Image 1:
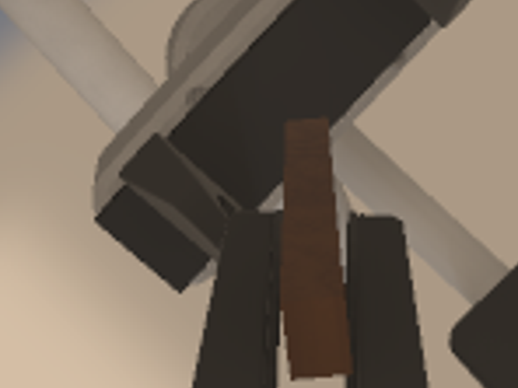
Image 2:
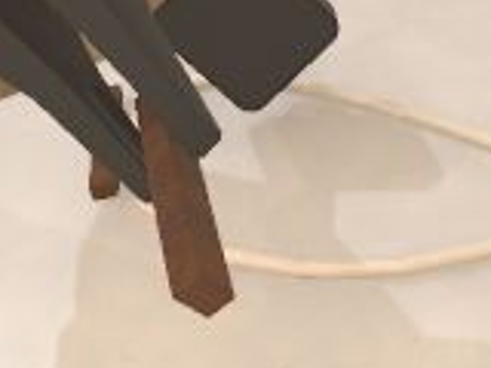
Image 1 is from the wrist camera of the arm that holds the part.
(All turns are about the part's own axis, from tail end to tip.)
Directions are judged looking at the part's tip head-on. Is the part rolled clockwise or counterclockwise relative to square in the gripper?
Clockwise
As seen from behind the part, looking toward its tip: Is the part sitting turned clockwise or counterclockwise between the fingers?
Counterclockwise
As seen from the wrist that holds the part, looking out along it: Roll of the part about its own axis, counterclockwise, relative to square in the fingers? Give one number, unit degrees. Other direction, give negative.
7
